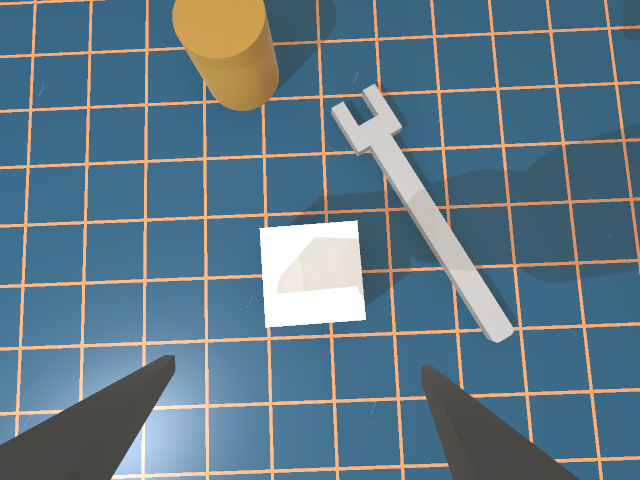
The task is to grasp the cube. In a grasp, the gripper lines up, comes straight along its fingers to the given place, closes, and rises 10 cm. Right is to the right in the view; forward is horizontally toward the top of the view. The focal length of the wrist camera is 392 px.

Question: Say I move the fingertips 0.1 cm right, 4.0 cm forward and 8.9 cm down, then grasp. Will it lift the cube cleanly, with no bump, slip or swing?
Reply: Yes.

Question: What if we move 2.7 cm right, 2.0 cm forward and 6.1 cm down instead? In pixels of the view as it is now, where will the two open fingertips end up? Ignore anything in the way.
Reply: (266, 304) and (442, 311)

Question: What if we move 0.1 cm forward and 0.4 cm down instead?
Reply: (178, 358) and (419, 368)

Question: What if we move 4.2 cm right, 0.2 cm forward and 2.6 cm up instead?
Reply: (269, 373) and (568, 385)

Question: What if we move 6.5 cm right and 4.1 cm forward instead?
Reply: (337, 261) and (579, 270)
